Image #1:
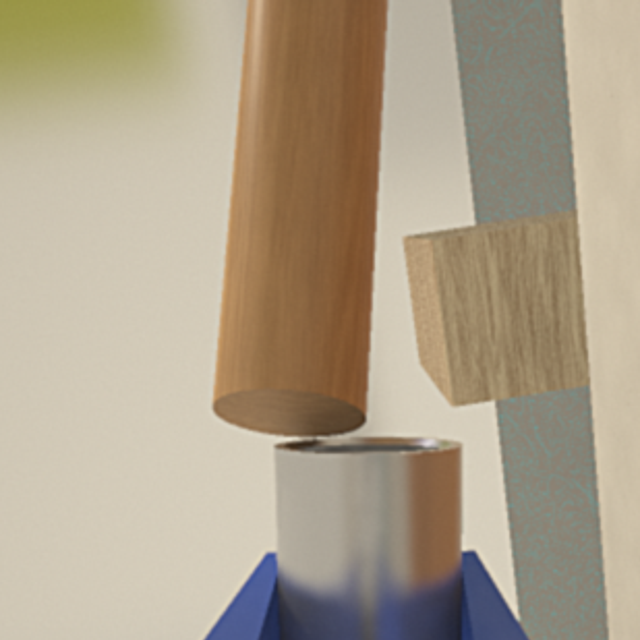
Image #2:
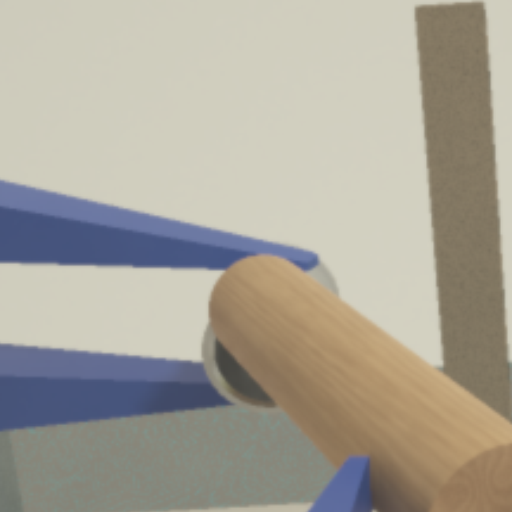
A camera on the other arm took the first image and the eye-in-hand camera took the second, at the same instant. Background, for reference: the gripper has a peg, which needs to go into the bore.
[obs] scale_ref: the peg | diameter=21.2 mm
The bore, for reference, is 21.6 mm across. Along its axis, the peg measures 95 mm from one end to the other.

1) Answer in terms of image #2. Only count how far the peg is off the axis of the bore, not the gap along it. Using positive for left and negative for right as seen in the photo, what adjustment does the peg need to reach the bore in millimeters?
-3.3 mm
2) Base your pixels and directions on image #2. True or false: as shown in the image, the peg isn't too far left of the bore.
False
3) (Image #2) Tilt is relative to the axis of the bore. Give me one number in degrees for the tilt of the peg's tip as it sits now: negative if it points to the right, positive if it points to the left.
+21.5°
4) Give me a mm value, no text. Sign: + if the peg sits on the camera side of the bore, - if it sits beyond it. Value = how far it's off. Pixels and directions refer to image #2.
10.3
